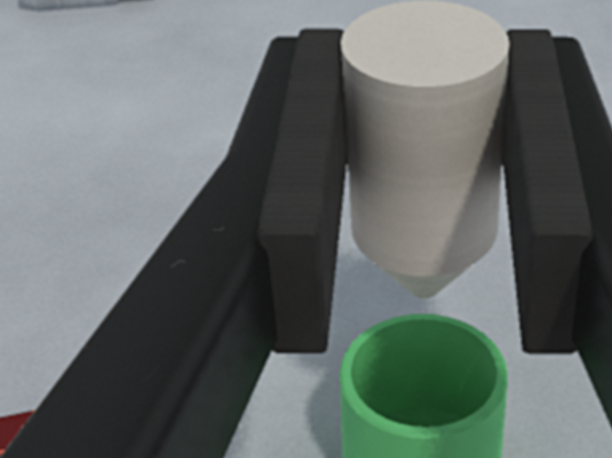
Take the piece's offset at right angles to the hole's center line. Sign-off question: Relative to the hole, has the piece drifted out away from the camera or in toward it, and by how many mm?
Out away from the camera, 6 mm
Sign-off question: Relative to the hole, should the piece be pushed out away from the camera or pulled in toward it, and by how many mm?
In toward the camera, 6 mm
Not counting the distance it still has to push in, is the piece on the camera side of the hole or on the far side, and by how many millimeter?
On the far side, 6 mm.
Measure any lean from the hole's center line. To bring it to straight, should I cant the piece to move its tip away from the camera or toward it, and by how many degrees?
Tip toward the camera, 3.9°
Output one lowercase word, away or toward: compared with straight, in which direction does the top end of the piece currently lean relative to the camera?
toward
